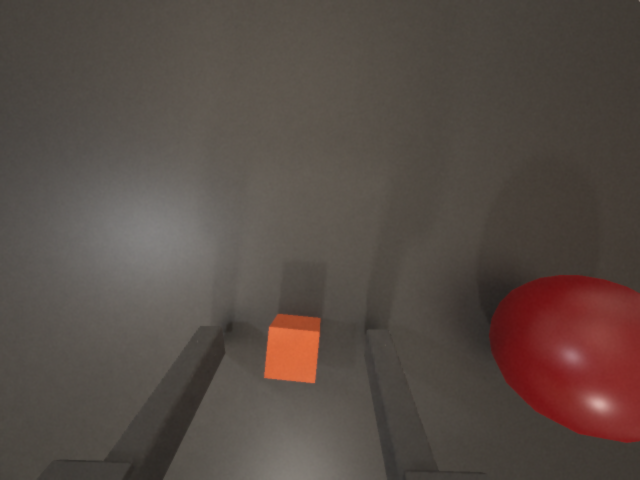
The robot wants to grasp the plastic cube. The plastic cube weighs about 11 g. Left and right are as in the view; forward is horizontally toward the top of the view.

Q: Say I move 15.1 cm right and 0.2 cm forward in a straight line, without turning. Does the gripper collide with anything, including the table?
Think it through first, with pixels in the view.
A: Path of the gripper's tip: (294, 341) to (597, 338)
Height above the table: 0.9 cm to 0.9 cm
After 2.4 cm, a finger hits the plastic cube at (264, 377).
Answer: Yes
